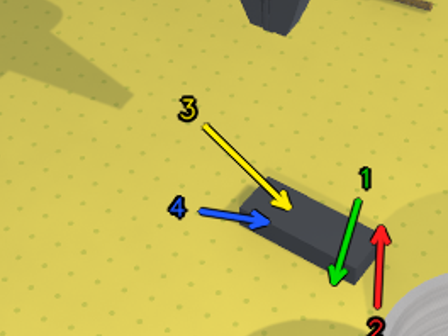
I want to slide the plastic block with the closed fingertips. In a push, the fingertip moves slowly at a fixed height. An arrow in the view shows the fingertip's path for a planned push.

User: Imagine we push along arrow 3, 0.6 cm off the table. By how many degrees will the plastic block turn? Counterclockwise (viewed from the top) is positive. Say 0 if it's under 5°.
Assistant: 0
